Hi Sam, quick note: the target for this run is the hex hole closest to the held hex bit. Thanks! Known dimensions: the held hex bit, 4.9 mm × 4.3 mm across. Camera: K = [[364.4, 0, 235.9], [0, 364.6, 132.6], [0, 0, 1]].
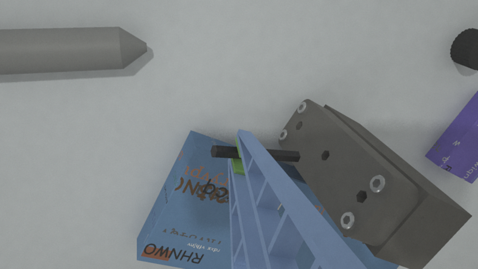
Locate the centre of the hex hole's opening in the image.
(325, 155)

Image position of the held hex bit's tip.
(297, 156)

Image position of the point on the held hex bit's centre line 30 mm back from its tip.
(232, 152)

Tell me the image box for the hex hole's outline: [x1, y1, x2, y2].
[321, 150, 329, 160]

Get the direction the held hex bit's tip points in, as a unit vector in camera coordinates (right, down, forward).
[0.87, 0.08, 0.49]

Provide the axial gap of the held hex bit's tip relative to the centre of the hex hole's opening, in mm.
16.0 mm

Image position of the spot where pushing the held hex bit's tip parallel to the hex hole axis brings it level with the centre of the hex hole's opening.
(325, 169)

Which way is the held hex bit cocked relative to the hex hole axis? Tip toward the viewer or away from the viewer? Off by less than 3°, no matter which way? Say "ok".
Away

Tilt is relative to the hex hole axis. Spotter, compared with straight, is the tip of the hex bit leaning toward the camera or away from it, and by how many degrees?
Away from the camera, 6°

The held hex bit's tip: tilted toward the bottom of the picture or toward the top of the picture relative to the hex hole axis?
Up

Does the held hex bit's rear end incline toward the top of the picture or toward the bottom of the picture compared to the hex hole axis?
Down

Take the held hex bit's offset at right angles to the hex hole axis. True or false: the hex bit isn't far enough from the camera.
True

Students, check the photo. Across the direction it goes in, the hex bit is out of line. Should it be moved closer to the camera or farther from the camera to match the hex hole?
Farther

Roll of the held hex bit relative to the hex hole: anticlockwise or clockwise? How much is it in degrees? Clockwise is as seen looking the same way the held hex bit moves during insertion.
Can't tell exactly from this view: probably between 24° clockwise and 8° anticlockwise. I'd look again from closer, or from another side.
